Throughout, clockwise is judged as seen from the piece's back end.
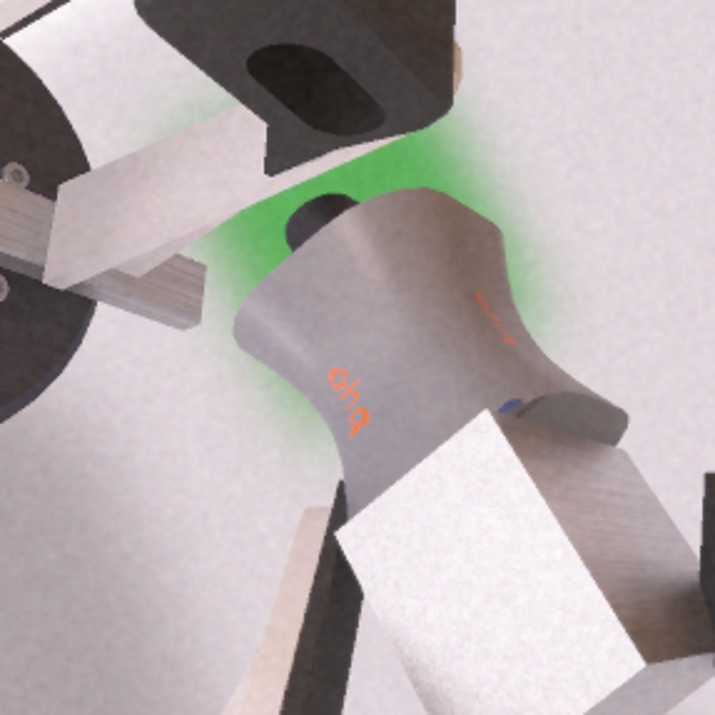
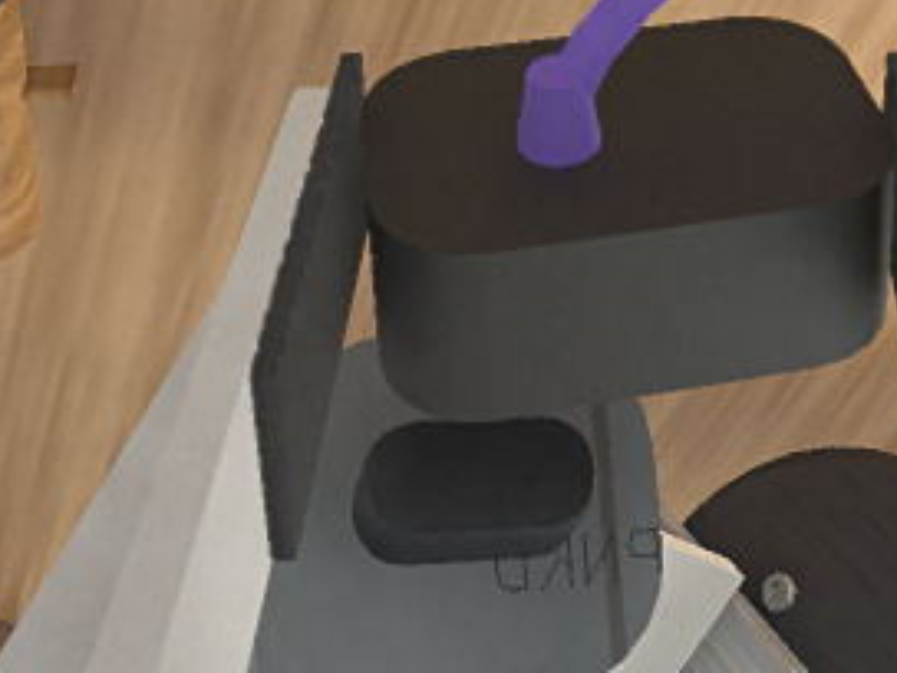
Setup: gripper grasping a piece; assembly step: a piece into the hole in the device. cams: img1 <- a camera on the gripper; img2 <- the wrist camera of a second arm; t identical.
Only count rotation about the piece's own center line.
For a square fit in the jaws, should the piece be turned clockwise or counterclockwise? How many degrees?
Clockwise, 27.7 degrees
